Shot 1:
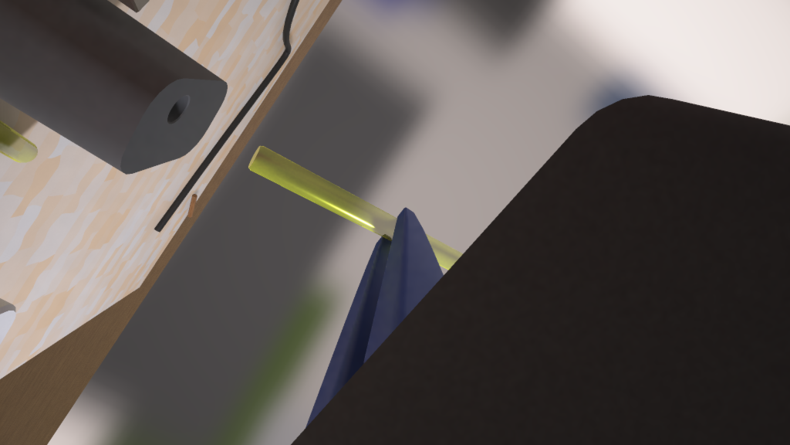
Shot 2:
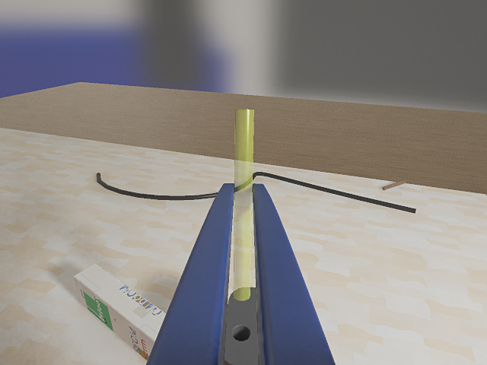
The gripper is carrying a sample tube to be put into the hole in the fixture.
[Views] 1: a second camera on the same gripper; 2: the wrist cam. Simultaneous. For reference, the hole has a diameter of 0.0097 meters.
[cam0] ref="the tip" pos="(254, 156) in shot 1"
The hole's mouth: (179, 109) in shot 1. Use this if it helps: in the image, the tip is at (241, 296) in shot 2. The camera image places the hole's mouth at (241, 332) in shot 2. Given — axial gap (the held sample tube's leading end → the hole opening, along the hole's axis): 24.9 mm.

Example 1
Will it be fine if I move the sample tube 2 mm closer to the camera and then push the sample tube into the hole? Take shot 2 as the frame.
Not yet. Swing the sample tube's rear end 16° closer to the camera, pivoting on its tip. Then make that move, and slide it straight in.
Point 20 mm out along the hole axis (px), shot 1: (238, 148)
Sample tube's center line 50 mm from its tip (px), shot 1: (380, 222)
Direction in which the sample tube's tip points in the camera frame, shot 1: [-0.78, -0.42, -0.46]
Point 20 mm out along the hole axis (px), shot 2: (241, 306)
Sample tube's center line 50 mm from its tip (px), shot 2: (243, 201)
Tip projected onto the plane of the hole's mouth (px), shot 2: (241, 330)
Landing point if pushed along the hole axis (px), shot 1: (181, 108)
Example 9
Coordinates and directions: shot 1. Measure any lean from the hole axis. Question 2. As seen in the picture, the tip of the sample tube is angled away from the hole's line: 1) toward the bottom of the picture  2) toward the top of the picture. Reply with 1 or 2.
1
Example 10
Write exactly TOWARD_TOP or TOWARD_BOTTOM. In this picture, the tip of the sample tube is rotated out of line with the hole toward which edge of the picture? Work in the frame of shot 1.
TOWARD_BOTTOM
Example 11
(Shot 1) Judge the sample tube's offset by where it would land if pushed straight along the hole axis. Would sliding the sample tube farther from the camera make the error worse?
Yes
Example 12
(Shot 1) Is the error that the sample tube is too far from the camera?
Yes
